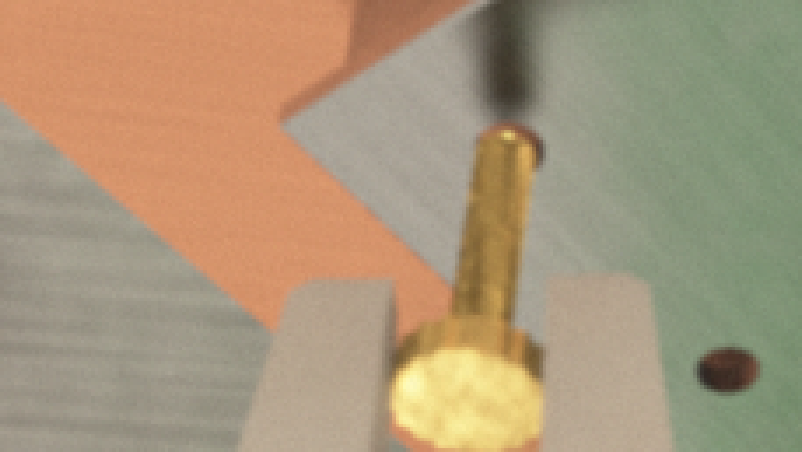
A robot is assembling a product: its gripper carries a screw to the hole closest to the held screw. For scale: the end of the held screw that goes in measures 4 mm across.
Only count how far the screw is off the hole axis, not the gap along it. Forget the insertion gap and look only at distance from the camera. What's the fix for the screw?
Move it away from the camera.
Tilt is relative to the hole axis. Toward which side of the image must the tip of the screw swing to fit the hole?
Left
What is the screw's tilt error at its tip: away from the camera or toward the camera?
The tip is off by 6° toward the camera.
